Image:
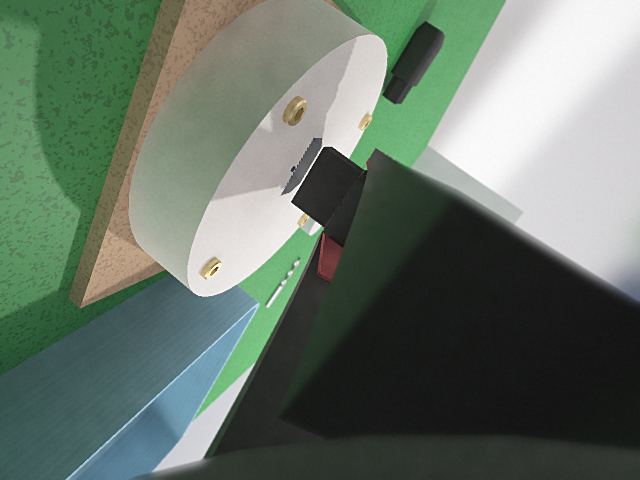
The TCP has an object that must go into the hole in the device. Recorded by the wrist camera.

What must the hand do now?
It's lined up and straight, so push it straight in.
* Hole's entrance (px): (303, 166)
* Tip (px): (313, 173)
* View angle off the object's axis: 75 degrees
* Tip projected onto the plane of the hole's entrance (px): (303, 166)
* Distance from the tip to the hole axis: 0.0 mm
